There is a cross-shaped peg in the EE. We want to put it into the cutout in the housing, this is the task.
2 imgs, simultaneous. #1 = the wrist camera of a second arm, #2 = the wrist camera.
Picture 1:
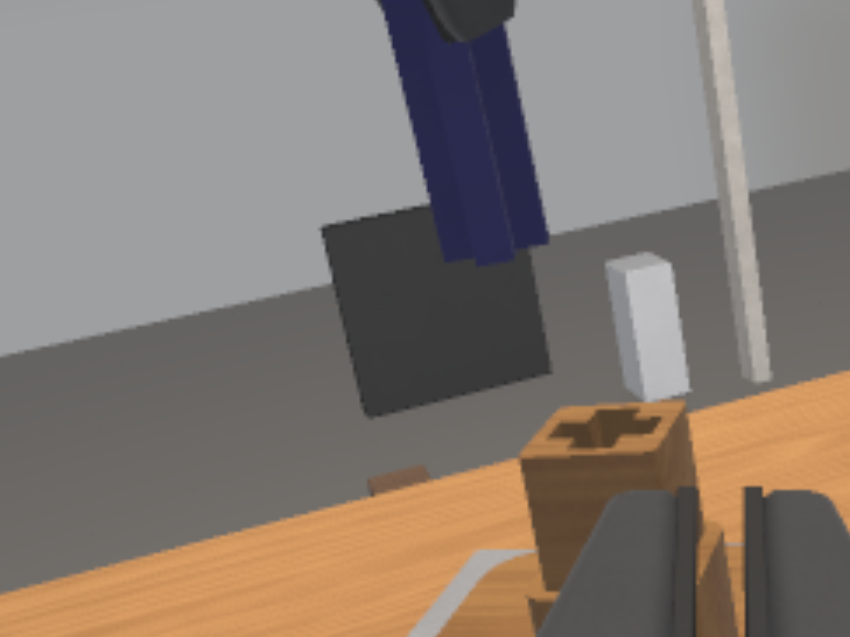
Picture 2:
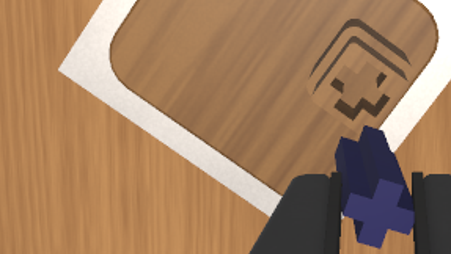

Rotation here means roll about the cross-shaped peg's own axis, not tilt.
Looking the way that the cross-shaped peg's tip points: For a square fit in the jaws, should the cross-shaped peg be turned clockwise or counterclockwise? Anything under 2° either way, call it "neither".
Counterclockwise
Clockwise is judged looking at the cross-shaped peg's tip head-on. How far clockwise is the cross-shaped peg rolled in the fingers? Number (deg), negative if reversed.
-19.2
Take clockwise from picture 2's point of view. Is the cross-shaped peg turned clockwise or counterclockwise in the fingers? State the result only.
Clockwise
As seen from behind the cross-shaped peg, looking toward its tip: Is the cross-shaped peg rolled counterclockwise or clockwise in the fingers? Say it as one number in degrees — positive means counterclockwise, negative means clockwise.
-19.2
